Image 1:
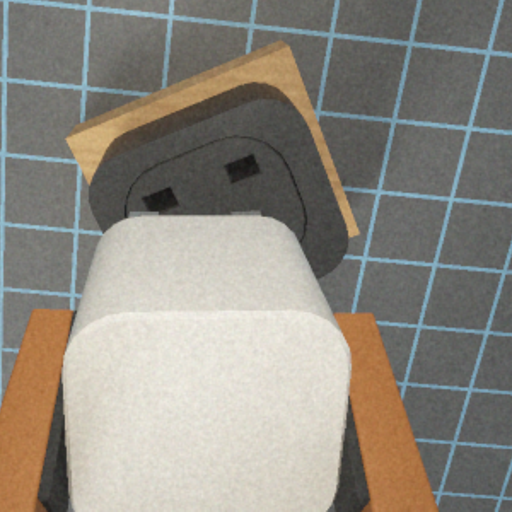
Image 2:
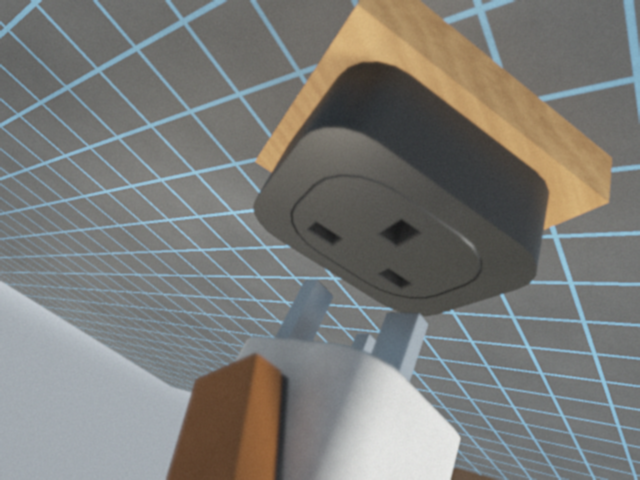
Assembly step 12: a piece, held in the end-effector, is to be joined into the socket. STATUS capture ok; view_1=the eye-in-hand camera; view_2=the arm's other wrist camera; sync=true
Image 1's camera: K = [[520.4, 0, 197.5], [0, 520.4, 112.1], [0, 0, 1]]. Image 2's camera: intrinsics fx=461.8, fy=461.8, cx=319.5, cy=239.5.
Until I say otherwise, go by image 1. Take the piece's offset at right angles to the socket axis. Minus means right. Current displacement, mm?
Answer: 5.6 mm

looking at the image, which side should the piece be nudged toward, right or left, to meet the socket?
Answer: right

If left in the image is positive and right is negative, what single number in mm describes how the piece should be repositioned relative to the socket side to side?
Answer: -5.6 mm

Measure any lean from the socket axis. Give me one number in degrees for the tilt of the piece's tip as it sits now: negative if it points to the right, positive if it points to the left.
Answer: +2.0°

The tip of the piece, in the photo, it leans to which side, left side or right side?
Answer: left

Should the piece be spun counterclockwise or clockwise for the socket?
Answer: Counterclockwise

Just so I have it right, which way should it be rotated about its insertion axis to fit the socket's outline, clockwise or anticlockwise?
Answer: Anticlockwise

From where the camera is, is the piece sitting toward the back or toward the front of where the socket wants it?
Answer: back
